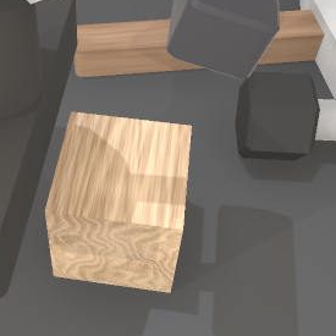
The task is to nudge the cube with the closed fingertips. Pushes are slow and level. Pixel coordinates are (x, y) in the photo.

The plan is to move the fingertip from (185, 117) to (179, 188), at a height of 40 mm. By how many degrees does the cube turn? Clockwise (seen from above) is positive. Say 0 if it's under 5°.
35
